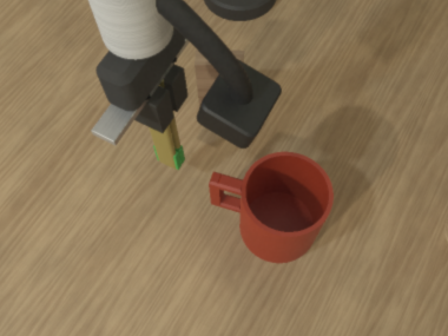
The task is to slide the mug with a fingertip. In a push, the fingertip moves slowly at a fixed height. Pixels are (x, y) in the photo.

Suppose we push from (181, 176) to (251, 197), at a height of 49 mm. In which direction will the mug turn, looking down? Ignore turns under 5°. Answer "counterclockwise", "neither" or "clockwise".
neither
